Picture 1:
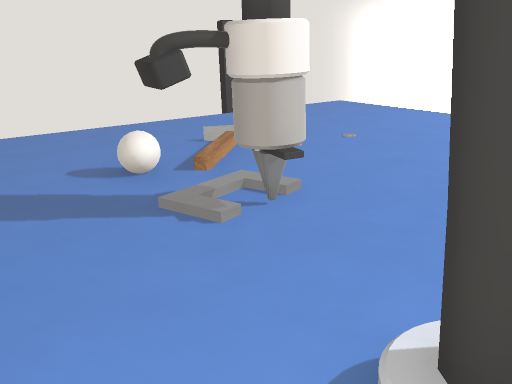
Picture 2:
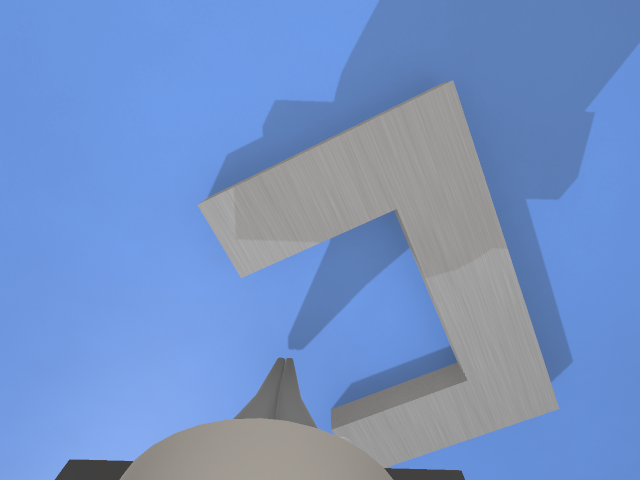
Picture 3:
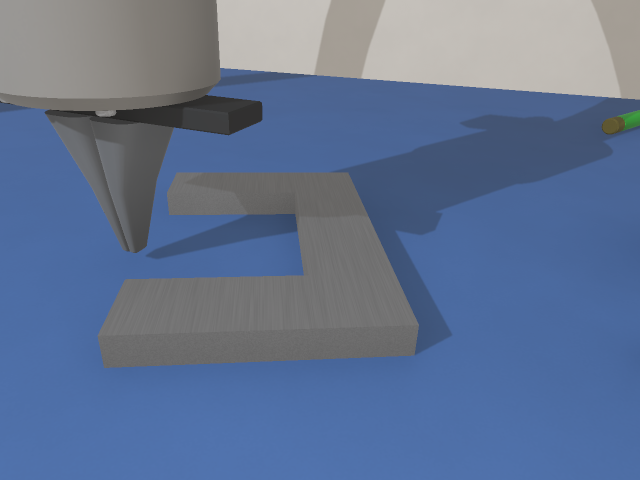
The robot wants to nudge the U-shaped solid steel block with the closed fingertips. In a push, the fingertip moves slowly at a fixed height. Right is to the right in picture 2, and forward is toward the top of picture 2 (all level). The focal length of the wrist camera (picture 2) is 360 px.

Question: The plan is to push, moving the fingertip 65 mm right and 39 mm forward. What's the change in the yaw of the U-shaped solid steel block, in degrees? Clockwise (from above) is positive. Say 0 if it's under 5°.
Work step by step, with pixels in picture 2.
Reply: The push goes from [285, 363] to [474, 268].
In picture 2, it goes mostly right.
The center of mass is at [416, 300].
The push's line passes through the center of mass.
Pushing right, through the center of mass, slides it with almost no turn.
Answer: 0

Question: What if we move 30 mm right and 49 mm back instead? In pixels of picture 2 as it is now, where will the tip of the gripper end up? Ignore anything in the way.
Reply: [359, 460]
